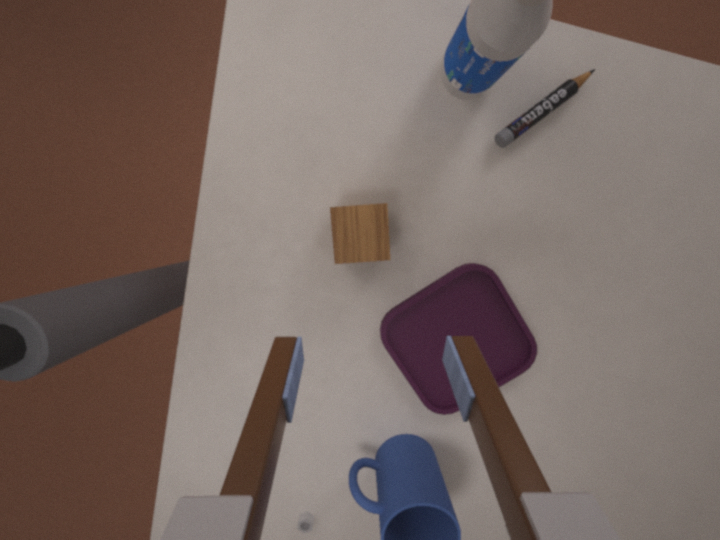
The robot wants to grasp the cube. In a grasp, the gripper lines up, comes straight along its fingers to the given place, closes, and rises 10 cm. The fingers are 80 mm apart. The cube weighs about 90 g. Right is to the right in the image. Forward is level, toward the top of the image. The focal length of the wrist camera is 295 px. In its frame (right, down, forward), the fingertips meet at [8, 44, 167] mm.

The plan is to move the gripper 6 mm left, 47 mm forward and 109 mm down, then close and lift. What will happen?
The fingers miss it, and close on air.

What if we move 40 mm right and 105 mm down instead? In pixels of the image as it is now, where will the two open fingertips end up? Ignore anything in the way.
[367, 300] and [454, 299]

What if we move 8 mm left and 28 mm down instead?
[298, 330] and [419, 330]

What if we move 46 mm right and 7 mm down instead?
[383, 342] and [518, 342]

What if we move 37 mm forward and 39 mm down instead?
[311, 272] and [429, 272]
